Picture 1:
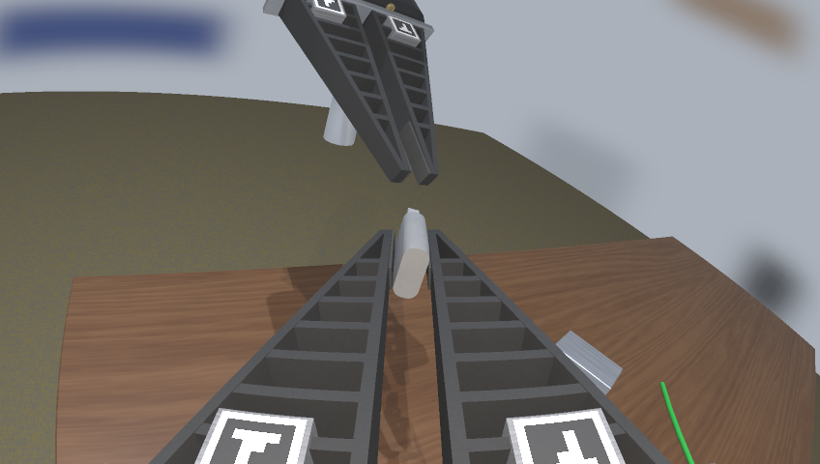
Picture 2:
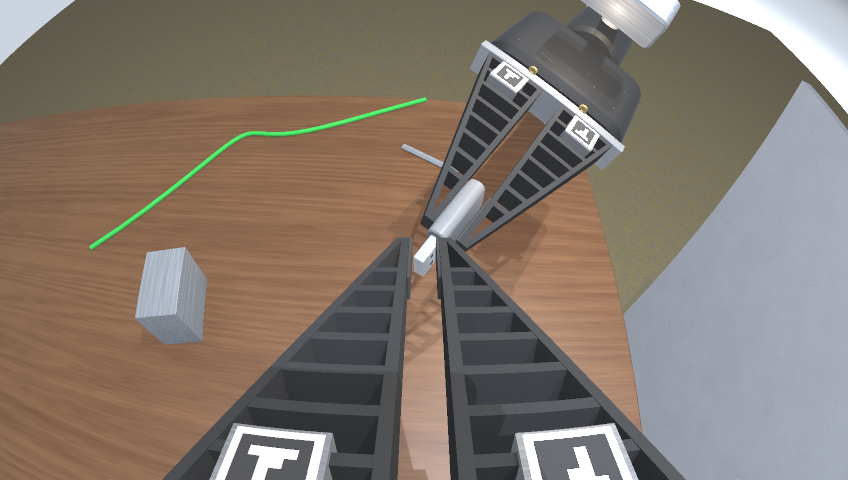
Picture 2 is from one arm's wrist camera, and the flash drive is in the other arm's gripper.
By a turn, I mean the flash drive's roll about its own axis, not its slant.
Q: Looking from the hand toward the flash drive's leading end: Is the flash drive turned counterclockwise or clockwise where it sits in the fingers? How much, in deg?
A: Clockwise, 16.6 degrees

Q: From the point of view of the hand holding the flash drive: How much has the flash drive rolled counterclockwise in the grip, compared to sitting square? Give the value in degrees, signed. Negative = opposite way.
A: -16.6

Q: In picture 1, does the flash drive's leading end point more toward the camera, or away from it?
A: Away

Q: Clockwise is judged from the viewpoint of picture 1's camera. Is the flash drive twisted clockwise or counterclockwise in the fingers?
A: Clockwise

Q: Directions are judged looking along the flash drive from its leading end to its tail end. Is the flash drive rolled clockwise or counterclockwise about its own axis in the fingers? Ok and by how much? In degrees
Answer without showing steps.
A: Counterclockwise, 16.6 degrees
